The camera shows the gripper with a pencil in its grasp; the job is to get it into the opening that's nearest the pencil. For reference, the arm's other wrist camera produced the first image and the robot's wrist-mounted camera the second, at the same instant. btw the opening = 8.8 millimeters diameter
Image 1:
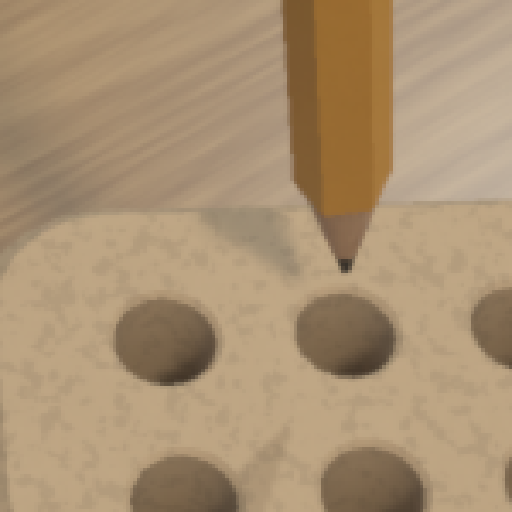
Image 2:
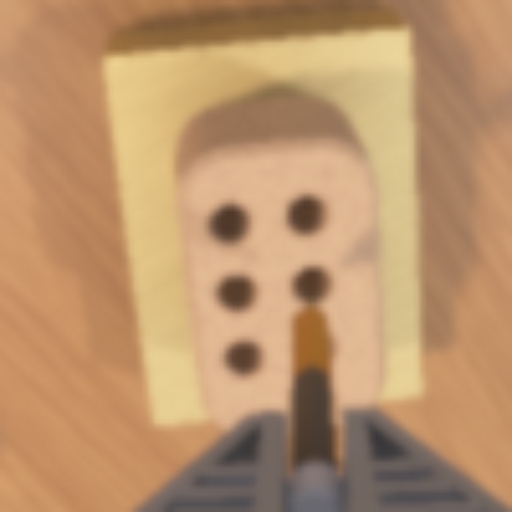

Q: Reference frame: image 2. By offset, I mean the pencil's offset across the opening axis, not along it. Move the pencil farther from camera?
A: Yes
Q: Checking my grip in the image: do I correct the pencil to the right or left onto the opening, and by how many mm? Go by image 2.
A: Right, 1.3 mm
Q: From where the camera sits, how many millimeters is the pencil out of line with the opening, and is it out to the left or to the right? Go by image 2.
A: 1.3 mm, to the left
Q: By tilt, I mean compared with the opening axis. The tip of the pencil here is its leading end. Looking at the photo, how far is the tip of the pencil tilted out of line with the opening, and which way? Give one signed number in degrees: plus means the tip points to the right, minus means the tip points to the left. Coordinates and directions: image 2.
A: 3°
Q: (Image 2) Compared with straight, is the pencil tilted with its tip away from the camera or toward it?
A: It's tilted with its tip away from the camera.
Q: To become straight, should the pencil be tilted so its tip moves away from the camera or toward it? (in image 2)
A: It should be tilted so its tip moves toward the camera.
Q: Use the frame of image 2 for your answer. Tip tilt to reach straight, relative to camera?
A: 11° toward the camera.
